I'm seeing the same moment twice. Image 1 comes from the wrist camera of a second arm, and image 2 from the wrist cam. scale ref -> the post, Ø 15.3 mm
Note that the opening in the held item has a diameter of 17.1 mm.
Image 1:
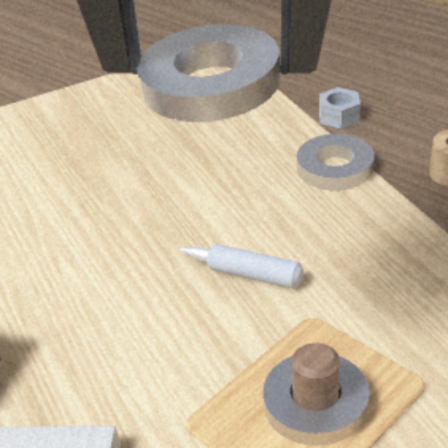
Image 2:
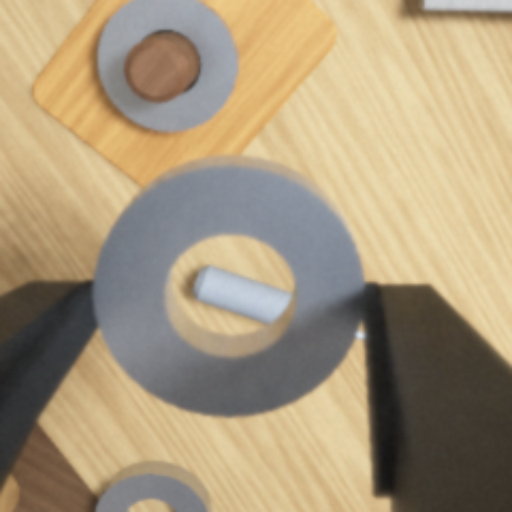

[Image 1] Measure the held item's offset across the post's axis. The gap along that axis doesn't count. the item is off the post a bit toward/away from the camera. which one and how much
away, 19.2 mm
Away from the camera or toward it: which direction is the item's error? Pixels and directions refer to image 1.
Away from the camera.
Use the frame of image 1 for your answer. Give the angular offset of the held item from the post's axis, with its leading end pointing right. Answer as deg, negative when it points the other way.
3
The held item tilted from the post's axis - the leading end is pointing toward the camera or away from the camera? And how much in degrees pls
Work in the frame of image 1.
away, 1 degree
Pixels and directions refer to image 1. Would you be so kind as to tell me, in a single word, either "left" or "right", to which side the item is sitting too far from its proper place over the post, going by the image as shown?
left
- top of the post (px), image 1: [315, 355]
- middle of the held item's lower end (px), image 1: [211, 84]
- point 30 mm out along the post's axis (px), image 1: [315, 286]
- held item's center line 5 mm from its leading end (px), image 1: [208, 65]
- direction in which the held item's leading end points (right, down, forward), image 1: [0.10, 0.66, 0.75]
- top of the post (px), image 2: [154, 72]
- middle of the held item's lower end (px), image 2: [233, 278]
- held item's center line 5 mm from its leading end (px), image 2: [232, 291]
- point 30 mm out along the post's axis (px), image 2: [125, 91]
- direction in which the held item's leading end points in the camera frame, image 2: [-0.08, -0.27, 0.96]
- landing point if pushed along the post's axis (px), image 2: [266, 147]
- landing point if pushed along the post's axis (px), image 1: [236, 317]
